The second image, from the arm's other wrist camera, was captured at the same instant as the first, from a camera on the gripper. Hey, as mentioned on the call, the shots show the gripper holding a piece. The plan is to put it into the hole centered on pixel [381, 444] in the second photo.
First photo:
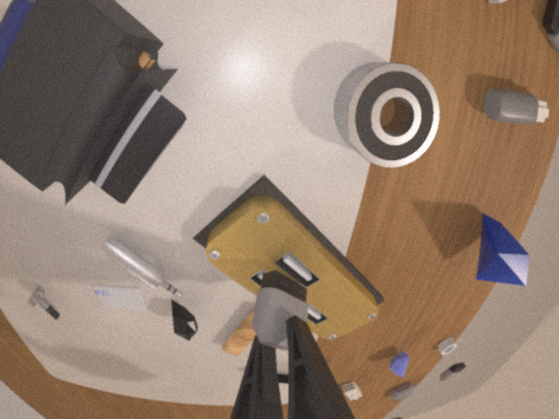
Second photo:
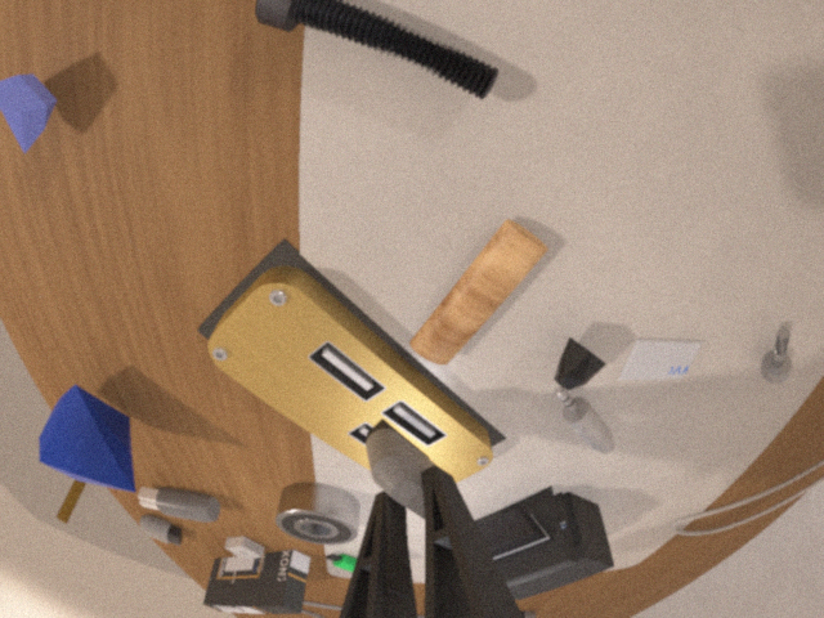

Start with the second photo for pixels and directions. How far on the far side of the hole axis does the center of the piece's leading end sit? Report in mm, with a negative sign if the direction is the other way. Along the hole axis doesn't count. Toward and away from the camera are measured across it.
-3
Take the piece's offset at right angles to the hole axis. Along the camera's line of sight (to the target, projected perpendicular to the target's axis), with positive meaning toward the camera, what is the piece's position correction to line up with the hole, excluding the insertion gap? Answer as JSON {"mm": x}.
{"mm": -3}
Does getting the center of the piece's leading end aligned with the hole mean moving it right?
no
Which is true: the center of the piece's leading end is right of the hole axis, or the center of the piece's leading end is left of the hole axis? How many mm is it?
right, 6 mm
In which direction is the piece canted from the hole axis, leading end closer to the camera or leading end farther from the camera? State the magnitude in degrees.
farther, 20°
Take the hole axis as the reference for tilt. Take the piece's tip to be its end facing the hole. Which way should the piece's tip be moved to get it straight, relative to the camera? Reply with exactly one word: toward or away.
toward
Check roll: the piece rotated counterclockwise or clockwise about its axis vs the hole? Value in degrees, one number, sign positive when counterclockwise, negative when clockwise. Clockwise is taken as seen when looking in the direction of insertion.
0
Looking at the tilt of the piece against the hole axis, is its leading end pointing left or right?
left
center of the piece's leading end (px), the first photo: [285, 281]
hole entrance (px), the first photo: [298, 271]
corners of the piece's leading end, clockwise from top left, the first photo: [262, 273], [275, 269], [307, 288], [294, 291]
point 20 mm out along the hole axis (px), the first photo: [303, 306]
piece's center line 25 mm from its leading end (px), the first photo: [279, 336]
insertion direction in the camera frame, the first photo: [-0.04, -0.52, 0.85]
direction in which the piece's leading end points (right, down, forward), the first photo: [0.12, -0.77, 0.62]
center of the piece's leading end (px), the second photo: [398, 445]
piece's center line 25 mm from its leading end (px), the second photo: [414, 491]
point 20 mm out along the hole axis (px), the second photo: [381, 494]
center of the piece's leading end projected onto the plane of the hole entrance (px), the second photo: [398, 438]
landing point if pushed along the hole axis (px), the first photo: [285, 276]
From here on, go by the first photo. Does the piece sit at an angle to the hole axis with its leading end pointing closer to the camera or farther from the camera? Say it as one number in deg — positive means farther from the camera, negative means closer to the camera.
-18
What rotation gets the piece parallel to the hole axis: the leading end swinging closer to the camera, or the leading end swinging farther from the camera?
farther
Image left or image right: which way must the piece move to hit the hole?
Image right
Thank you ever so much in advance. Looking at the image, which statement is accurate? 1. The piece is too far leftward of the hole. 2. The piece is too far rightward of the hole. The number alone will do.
1
